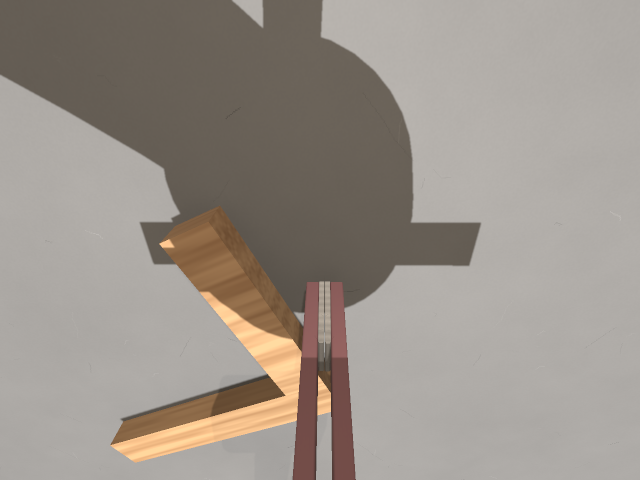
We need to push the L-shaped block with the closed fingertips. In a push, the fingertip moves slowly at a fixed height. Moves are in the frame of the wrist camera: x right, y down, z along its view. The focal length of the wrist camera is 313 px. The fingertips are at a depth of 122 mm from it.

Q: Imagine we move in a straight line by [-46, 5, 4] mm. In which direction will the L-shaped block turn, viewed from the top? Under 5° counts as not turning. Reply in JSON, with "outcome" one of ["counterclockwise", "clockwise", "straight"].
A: {"outcome": "counterclockwise"}
